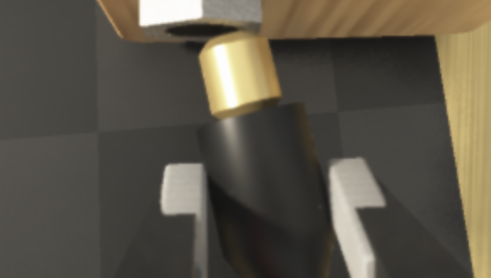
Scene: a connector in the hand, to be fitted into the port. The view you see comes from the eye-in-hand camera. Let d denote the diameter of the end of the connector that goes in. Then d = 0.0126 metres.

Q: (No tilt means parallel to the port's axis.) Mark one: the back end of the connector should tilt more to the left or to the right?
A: left

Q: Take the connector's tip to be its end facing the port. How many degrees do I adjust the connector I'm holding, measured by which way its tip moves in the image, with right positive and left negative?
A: 12°

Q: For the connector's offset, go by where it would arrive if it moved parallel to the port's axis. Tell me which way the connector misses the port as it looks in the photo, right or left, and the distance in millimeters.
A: Right, 5 millimeters

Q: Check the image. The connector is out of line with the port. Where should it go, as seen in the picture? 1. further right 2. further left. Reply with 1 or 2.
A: 2
